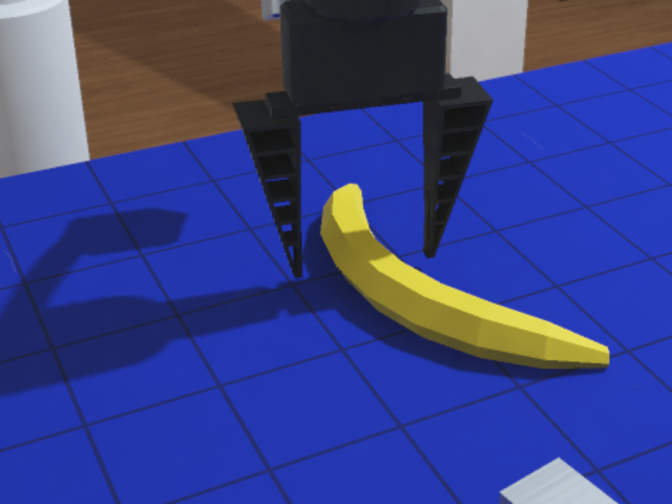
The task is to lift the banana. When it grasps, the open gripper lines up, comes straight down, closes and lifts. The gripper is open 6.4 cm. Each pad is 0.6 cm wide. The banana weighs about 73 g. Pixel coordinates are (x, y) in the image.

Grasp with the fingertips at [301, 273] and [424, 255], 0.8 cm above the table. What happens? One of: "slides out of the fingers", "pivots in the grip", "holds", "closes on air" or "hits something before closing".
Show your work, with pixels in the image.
Way in: clear.
The fingers overlap it by 1.5 cm from their tips.
Width at the pads: 2.7 cm
Once gripped, the pads press on it about 5° from head-on.
Weight: about 73 g
Center of mass: [409, 279], 2.9 cm horizontally from the middle of where it's gripped
The pads can hold that.
Answer: holds
